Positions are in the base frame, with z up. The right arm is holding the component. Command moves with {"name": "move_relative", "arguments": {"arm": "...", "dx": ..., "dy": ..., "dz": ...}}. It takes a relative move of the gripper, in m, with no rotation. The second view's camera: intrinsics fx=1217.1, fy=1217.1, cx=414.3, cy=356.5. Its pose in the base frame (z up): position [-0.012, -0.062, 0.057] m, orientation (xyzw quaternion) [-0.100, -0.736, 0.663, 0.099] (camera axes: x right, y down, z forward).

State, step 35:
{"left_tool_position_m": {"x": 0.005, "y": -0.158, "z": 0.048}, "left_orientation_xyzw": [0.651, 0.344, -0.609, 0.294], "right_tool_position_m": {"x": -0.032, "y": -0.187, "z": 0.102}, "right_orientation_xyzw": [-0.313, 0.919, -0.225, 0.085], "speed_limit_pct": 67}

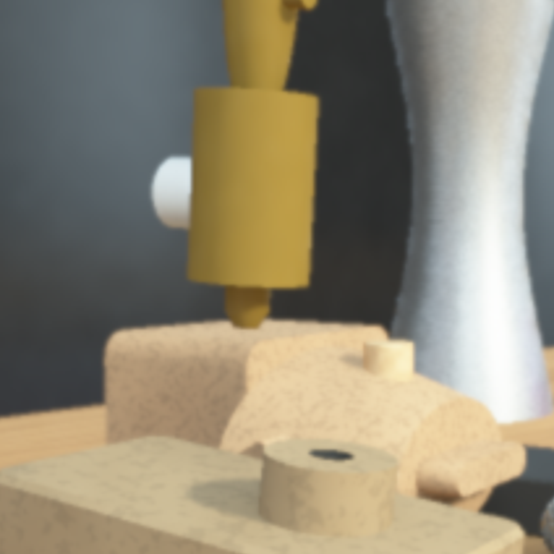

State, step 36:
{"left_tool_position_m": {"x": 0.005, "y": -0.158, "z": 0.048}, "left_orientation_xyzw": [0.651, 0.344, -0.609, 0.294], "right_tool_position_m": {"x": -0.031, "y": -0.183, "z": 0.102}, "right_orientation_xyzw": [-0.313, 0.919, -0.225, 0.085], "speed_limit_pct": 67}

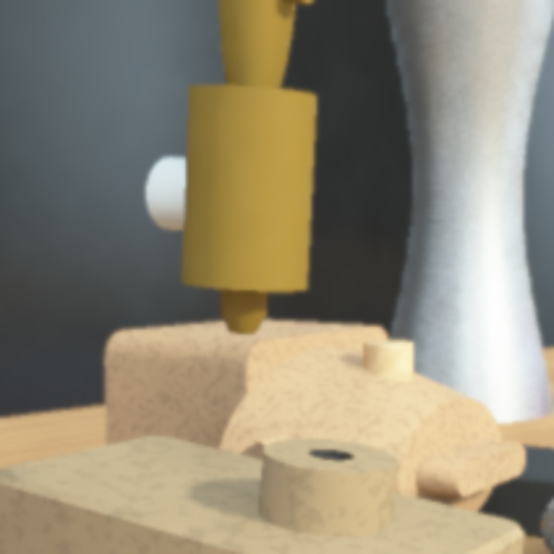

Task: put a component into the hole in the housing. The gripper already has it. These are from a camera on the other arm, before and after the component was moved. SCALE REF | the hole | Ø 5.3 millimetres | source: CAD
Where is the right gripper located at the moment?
{"x": -0.031, "y": -0.183, "z": 0.102}

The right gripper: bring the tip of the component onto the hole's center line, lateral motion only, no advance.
{"name": "move_relative", "arguments": {"arm": "right", "dx": -0.013, "dy": -0.009, "dz": 0.000}}
